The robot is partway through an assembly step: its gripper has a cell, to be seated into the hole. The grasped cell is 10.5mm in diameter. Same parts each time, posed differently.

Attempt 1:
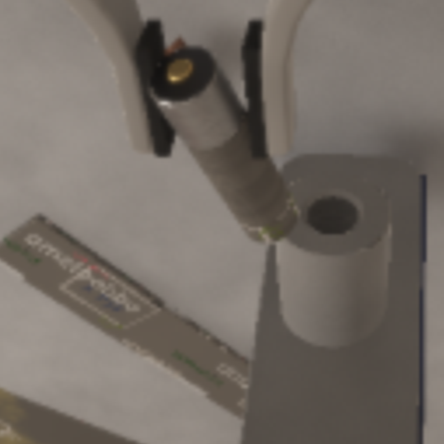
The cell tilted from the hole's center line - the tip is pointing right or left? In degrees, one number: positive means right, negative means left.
13.0
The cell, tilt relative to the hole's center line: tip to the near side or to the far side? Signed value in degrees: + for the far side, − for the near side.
13.5
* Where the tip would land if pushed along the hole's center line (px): (277, 285)

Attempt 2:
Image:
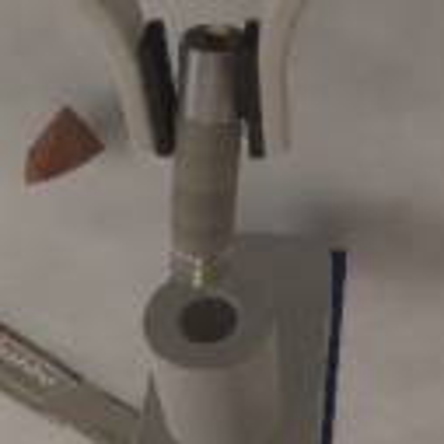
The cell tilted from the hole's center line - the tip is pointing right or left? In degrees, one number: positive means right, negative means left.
-8.8
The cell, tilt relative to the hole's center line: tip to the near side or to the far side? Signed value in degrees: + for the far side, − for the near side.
-7.6
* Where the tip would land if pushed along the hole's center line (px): (207, 316)

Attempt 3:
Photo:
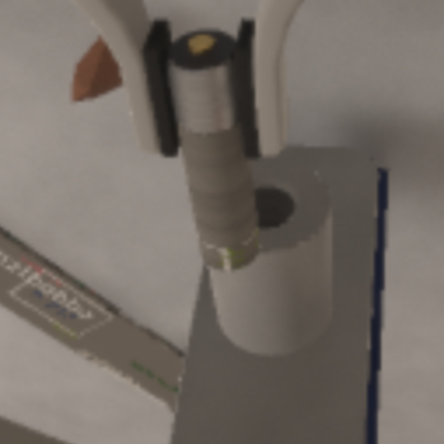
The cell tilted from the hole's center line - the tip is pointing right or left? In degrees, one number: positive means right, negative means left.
0.1
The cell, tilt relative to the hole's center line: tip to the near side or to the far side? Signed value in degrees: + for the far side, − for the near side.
0.5
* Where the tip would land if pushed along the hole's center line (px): (231, 256)

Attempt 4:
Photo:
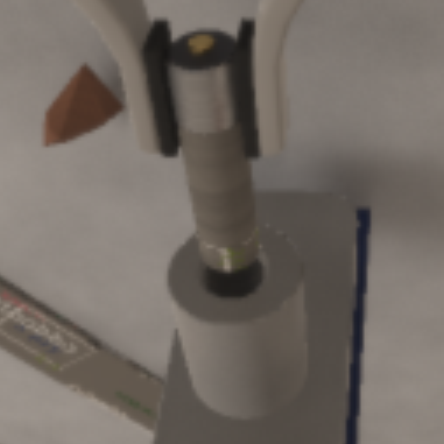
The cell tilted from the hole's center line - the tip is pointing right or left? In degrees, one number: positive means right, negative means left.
0.0
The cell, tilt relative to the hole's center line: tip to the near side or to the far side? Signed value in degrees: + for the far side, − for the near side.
0.0
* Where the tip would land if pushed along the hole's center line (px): (233, 270)

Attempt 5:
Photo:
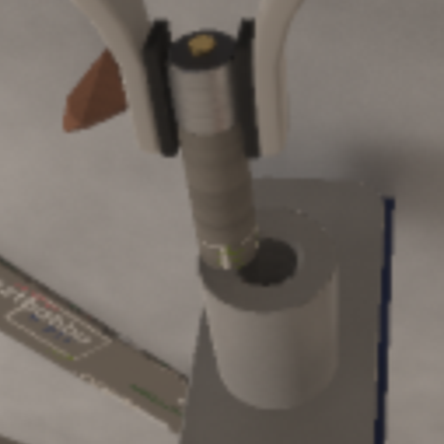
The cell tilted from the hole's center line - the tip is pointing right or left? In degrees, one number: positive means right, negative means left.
-0.5
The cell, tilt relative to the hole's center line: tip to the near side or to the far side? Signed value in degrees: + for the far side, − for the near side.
0.4
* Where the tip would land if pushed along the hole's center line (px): (229, 255)

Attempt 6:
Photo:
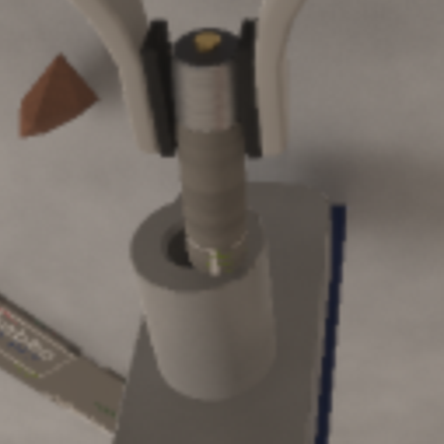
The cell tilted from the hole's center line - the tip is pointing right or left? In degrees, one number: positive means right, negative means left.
-3.2
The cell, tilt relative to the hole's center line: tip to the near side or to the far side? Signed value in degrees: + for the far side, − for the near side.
2.1
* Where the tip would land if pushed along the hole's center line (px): (218, 254)

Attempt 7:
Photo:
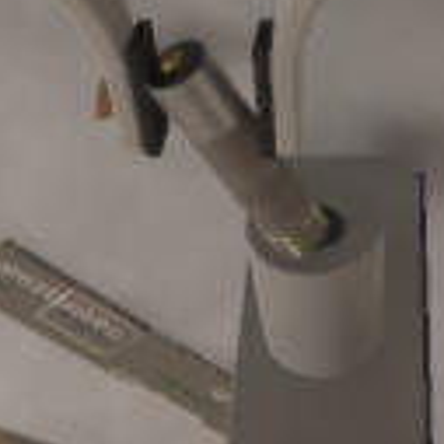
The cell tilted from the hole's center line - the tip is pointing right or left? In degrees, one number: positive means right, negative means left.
20.0
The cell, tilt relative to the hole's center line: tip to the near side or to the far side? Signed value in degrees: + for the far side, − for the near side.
2.5
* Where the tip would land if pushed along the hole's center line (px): (301, 240)

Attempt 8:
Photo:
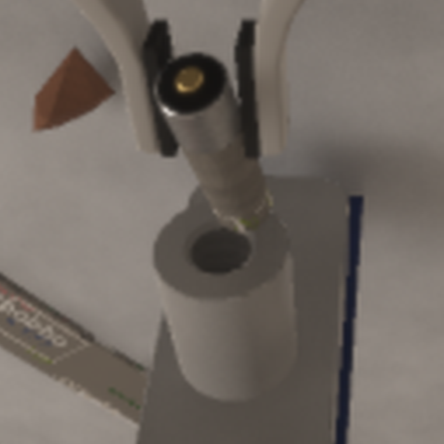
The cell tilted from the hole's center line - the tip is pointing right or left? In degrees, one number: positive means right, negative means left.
7.4
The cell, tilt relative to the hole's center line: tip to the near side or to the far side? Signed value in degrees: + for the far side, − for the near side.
20.4
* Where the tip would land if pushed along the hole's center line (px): (245, 217)
